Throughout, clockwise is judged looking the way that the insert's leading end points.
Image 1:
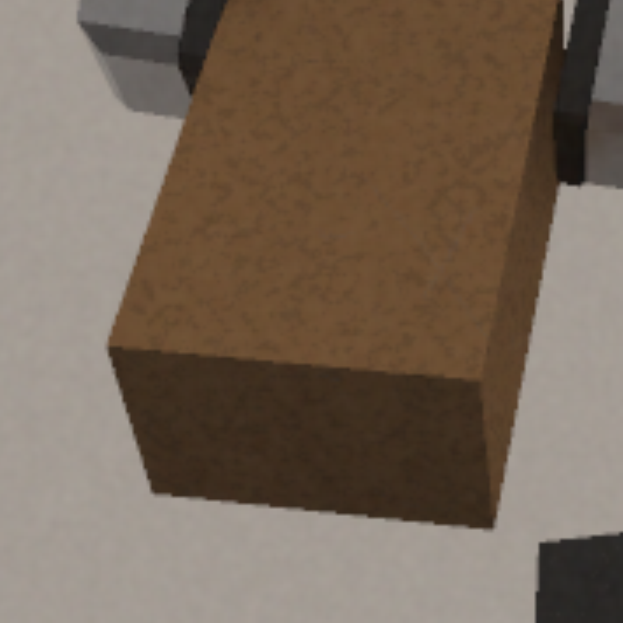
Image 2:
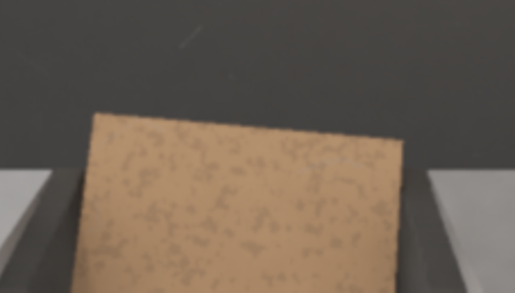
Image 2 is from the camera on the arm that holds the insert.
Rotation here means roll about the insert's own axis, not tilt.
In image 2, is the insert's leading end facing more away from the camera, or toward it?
Away

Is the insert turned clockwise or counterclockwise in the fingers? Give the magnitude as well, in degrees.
5° clockwise

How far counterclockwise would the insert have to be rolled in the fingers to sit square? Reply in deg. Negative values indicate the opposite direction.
5
